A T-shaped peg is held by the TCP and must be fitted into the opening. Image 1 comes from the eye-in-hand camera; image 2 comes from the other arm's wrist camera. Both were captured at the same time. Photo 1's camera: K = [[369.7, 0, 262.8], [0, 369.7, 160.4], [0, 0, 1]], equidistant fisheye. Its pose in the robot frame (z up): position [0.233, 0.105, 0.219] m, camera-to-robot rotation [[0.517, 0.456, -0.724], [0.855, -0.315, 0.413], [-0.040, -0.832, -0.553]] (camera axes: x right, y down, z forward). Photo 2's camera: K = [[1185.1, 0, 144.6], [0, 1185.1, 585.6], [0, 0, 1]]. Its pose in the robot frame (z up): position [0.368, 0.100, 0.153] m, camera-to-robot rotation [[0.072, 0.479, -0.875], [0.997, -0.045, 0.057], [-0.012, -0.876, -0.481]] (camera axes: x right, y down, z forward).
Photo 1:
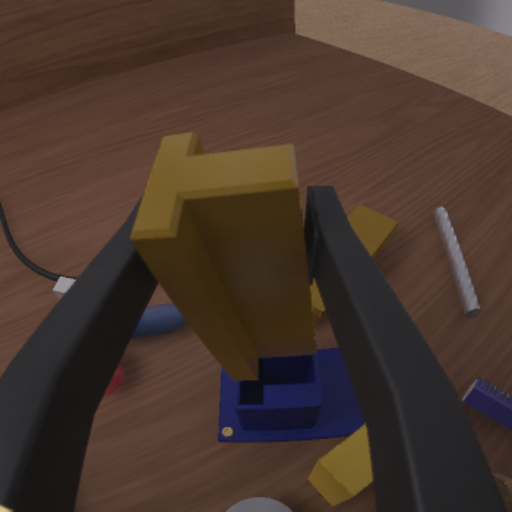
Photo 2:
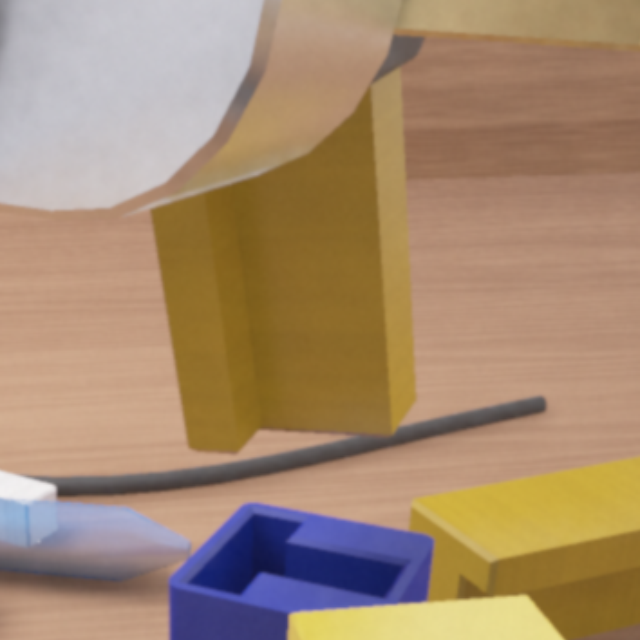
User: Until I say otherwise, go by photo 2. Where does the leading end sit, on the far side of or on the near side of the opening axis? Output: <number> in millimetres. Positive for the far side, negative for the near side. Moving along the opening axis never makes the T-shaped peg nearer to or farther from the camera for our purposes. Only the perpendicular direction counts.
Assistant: +0.1

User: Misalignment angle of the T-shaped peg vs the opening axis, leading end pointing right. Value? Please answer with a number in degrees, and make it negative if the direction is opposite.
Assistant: +8

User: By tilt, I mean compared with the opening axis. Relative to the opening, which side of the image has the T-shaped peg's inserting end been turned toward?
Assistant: Right

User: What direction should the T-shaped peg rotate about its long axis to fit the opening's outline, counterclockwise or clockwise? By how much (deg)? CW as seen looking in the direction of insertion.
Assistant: 1 degree counterclockwise

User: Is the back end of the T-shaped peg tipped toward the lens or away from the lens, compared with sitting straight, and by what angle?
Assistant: Toward the lens, 4°
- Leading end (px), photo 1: [275, 342]
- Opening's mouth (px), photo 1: [276, 369]
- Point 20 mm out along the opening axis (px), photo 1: [275, 351]
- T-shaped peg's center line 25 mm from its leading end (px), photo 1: [266, 318]
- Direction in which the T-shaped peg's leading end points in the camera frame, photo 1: [0.15, 0.76, 0.63]
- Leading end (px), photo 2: [313, 418]
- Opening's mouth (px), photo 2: [305, 559]
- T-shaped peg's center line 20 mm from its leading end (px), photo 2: [302, 312]
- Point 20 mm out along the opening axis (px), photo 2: [311, 463]
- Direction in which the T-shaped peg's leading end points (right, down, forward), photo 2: [0.16, 0.84, 0.51]
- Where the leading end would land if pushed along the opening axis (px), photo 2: [304, 559]
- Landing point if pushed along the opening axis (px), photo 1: [276, 369]

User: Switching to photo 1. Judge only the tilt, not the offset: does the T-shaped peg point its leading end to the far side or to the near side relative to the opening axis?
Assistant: Far side

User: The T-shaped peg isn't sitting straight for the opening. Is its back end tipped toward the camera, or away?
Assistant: Toward
